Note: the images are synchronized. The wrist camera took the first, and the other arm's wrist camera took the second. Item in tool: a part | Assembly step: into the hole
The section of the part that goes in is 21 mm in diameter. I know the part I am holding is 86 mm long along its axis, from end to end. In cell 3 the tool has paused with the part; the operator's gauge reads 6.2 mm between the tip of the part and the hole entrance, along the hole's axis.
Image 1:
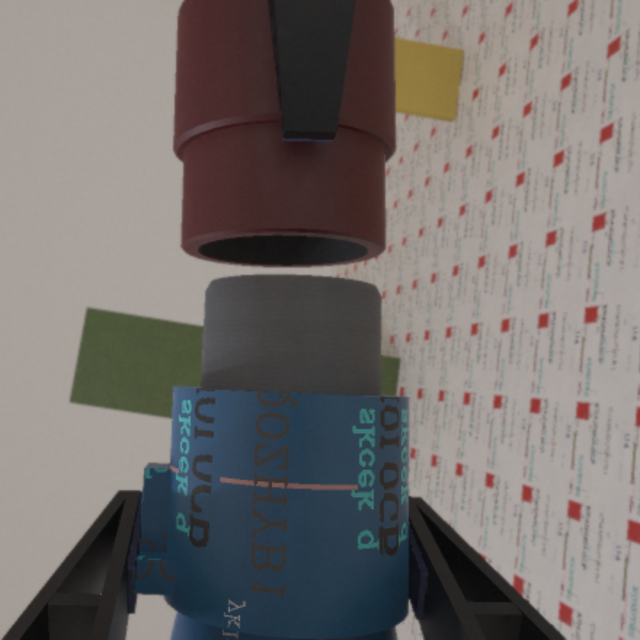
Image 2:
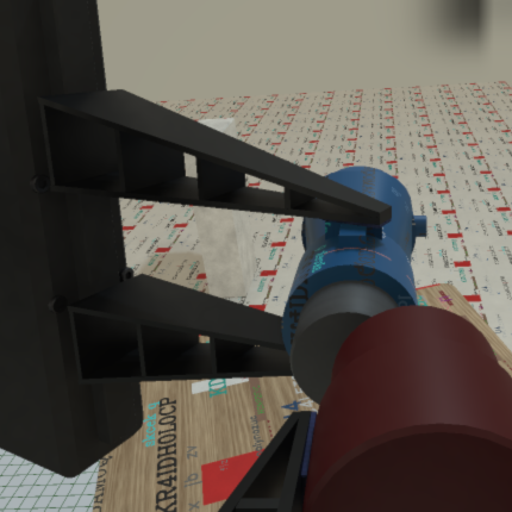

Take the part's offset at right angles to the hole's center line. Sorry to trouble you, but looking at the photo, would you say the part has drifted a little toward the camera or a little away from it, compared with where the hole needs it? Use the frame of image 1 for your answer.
toward

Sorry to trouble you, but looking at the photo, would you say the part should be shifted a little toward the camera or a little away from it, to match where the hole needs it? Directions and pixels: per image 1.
away

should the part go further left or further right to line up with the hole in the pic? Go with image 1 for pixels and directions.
further left

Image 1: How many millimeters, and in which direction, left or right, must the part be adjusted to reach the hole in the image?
1.4 mm, left

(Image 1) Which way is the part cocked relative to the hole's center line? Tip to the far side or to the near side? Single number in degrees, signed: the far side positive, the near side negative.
0

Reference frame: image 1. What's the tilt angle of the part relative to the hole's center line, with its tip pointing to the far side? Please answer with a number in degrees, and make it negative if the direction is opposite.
0
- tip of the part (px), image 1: (292, 286)
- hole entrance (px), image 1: (282, 252)
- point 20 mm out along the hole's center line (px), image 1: (280, 400)
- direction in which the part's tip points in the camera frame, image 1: [0.04, -0.99, 0.15]
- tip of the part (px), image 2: (348, 363)
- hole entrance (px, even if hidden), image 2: (415, 381)
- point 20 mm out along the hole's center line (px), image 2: (408, 326)
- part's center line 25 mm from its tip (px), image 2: (353, 302)
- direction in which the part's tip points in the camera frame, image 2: [-0.01, 0.28, -0.96]
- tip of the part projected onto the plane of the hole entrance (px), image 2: (347, 382)
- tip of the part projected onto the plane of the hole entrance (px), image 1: (293, 235)

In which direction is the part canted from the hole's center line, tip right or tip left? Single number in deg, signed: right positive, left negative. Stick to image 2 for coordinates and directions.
0
